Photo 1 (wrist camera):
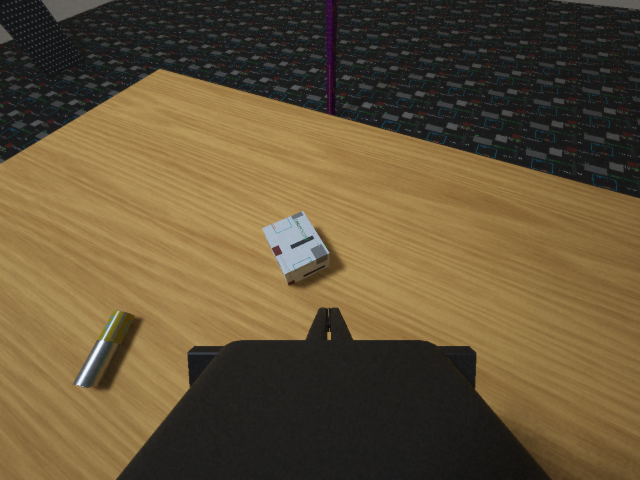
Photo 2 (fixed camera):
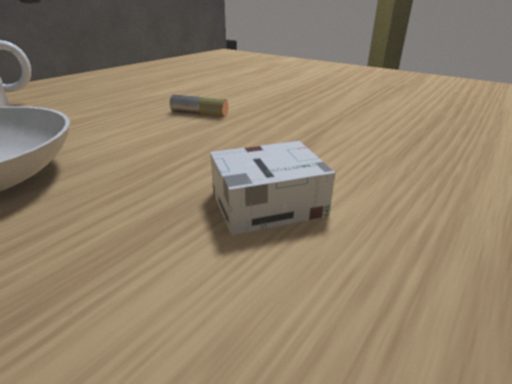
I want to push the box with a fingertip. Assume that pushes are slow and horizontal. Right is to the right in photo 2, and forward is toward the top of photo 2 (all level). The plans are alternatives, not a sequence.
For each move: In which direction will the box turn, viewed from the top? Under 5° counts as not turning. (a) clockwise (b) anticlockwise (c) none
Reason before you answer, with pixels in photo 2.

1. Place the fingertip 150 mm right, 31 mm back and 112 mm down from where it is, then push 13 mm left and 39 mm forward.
Center of mass: [268, 183]
Path: [331, 228] to [300, 193]
Looking along the push, its line passes 16 mm right of the center of mass.
Pushing on the right turns it counterclockwise.
Answer: b

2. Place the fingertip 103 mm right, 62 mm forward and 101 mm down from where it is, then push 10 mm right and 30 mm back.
Center of mass: [268, 183]
Path: [250, 146] to [263, 163]
Looking along the push, its line passes 1 mm left of the center of mass.
That leaves almost no lever to turn it.
Answer: c

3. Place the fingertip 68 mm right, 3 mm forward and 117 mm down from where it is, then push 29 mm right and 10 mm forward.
Center of mass: [268, 183]
Path: [196, 202] to [240, 195]
The line of the push goes through the center of mass.
That leaves almost no lever to turn it.
Answer: c
